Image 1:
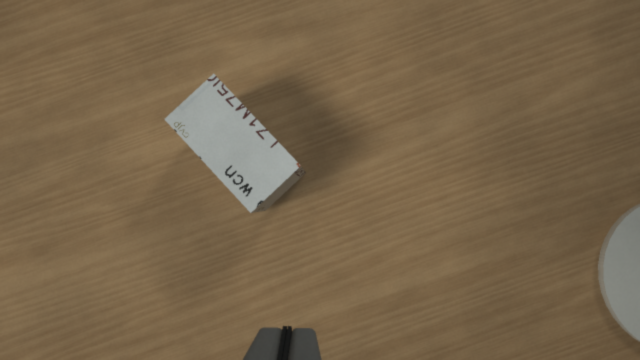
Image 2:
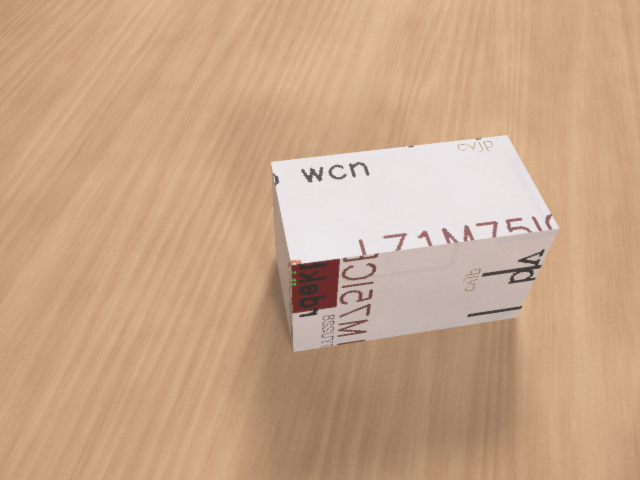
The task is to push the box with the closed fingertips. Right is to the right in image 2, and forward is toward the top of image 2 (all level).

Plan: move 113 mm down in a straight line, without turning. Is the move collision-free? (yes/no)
yes
